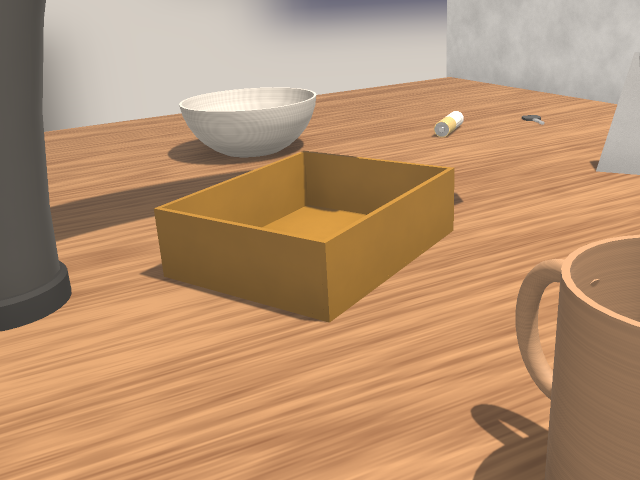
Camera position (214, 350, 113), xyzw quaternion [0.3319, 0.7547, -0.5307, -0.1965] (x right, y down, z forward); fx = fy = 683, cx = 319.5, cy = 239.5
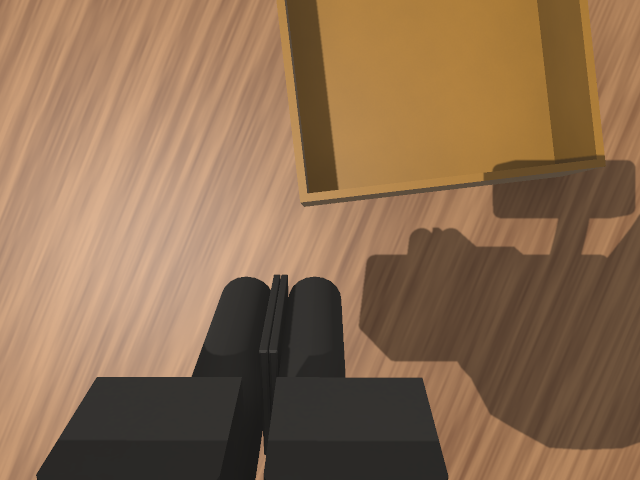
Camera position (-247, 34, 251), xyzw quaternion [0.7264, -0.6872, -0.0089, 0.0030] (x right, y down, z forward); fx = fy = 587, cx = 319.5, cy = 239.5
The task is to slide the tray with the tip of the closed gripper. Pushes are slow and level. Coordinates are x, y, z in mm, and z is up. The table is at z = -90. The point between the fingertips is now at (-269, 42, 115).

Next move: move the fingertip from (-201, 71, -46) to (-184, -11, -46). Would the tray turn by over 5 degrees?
Yes
